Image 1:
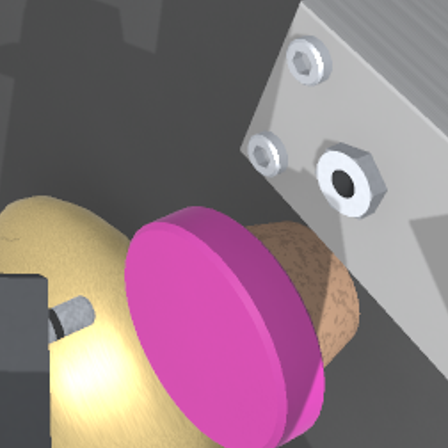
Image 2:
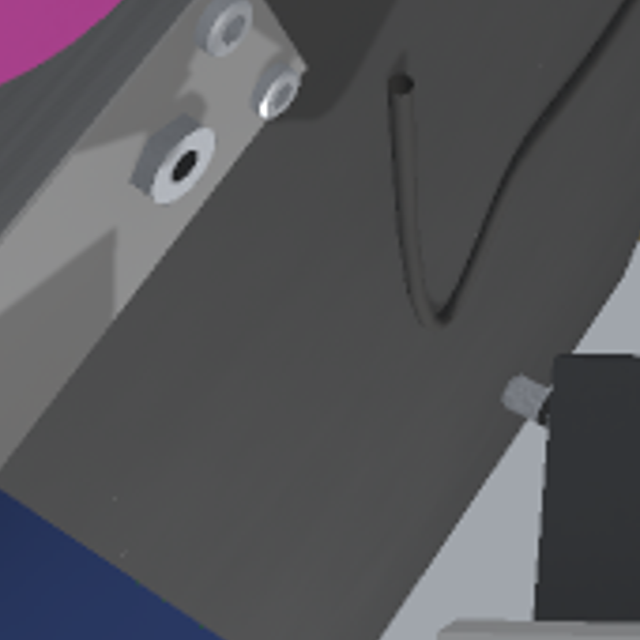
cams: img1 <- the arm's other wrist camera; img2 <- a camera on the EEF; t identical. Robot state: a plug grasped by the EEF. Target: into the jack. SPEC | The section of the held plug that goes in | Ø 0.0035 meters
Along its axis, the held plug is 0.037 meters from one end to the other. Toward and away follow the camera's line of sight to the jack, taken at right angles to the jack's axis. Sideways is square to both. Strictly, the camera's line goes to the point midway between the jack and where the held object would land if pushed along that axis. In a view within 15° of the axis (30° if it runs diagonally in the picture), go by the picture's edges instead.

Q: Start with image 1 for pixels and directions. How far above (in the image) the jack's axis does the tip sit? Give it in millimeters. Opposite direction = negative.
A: -0.9
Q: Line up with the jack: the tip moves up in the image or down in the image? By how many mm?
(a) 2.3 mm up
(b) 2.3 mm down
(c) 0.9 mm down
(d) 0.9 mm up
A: d
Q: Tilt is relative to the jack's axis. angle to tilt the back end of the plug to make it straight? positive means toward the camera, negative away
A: +9.8°
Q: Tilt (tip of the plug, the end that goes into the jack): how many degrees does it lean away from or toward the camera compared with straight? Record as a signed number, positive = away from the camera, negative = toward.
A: -9.8°
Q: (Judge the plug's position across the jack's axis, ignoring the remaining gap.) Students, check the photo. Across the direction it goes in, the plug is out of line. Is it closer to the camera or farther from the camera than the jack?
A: Closer
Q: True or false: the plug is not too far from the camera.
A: True
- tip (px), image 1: (90, 307)
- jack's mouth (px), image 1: (343, 183)
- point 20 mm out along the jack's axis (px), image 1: (221, 239)
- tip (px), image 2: (509, 388)
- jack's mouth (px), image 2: (184, 166)
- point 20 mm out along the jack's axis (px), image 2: (345, 266)
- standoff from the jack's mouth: 40.6 mm
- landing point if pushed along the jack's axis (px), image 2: (179, 182)
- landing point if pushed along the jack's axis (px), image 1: (355, 185)
